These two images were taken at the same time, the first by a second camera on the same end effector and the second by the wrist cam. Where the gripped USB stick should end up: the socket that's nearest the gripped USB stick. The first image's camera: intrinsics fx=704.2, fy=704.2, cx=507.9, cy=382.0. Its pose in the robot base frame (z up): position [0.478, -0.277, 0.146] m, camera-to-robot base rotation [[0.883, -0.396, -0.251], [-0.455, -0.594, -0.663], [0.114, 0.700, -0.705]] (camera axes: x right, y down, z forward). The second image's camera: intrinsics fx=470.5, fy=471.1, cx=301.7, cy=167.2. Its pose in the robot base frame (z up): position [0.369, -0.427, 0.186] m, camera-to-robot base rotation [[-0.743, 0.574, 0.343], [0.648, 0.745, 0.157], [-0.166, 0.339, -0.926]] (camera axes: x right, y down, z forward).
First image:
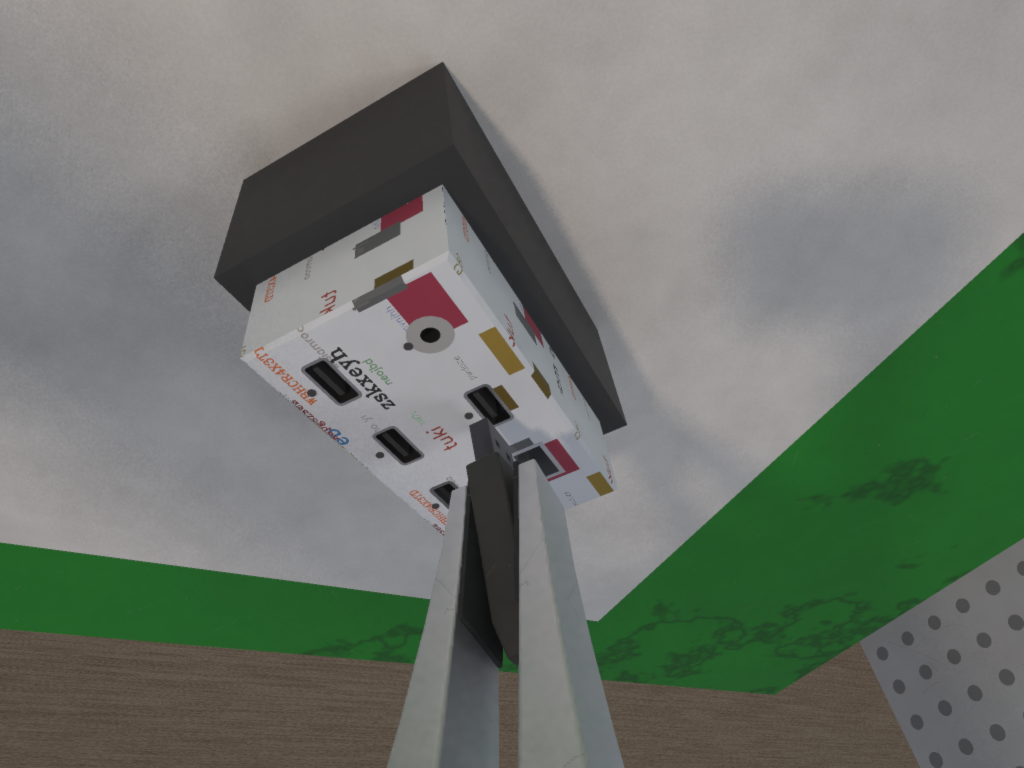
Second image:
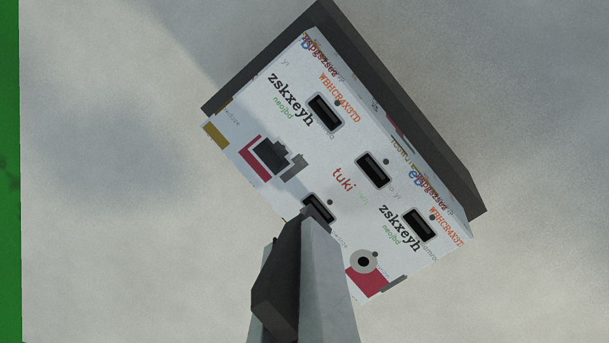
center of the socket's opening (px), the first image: (489, 406)
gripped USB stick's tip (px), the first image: (489, 435)
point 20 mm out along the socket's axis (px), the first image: (498, 474)
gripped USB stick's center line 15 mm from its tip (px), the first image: (500, 488)
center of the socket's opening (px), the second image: (318, 210)
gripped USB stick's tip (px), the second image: (316, 219)
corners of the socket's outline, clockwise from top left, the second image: (301, 201), (312, 193), (335, 219), (324, 227)
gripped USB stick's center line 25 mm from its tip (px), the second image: (300, 259)
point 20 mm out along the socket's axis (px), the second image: (310, 236)
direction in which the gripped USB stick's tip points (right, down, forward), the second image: [0.22, -0.37, 0.90]
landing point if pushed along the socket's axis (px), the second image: (319, 208)
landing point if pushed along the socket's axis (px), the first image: (486, 407)
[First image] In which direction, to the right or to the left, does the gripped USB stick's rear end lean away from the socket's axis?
right
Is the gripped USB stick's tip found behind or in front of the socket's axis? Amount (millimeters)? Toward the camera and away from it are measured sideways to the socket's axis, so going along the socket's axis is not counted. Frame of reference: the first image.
0.5 mm behind
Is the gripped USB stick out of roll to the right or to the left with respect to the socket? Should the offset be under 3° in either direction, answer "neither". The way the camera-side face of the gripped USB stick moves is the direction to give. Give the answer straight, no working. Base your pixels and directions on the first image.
neither
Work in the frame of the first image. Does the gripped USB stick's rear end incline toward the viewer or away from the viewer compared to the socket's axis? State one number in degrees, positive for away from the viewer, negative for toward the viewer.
-1
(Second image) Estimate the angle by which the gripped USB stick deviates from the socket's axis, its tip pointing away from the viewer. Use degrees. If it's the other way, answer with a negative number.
-3
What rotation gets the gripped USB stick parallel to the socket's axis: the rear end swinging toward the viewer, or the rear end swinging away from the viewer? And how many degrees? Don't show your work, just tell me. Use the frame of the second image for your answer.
3° toward
